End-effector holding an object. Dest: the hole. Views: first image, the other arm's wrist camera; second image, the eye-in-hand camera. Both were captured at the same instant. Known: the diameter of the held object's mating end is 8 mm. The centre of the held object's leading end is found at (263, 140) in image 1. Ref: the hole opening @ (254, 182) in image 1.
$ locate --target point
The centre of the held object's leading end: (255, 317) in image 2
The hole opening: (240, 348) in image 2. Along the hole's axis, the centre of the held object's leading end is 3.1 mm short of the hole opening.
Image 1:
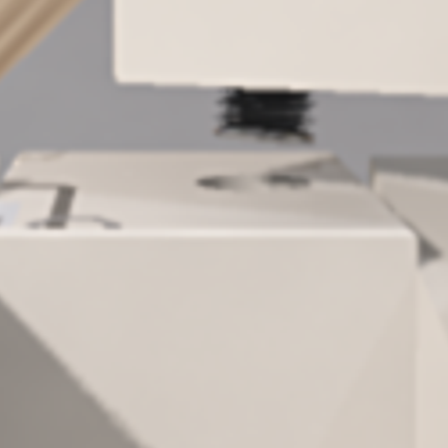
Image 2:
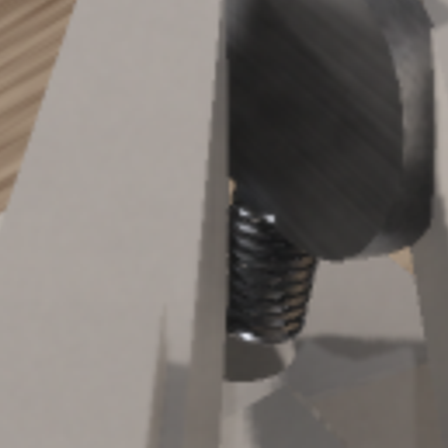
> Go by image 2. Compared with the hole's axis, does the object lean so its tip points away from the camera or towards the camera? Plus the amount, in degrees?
Away, 1°

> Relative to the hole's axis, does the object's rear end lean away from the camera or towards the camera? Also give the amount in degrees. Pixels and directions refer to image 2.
Towards, 1°

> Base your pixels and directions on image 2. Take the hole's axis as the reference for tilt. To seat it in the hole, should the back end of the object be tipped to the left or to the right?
left

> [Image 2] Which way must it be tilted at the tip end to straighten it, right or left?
right
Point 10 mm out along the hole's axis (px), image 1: (255, 50)
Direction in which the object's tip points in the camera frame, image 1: [-0.10, 0.99, -0.05]
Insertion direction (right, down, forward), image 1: [0.02, 0.99, 0.10]
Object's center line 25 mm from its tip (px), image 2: (315, 40)
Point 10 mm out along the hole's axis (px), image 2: (237, 242)
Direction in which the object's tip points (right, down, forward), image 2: [-0.14, 0.92, 0.36]
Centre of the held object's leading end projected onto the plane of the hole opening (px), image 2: (256, 349)
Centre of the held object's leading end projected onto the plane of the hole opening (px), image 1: (263, 180)

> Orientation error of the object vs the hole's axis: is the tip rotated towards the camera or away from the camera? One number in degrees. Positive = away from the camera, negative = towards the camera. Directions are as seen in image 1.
-10
